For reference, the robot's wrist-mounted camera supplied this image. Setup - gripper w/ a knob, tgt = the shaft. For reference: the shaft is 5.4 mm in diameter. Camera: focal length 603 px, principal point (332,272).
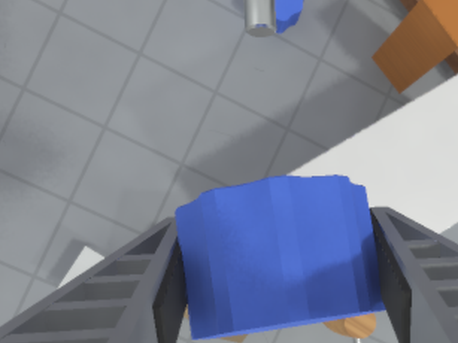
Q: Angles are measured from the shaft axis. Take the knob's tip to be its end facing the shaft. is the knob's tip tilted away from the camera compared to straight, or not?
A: yes
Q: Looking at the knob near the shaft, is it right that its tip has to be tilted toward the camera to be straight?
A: Yes
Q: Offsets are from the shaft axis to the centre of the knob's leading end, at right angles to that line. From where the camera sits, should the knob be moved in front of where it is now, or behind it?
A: behind
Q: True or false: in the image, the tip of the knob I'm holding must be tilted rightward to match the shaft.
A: True
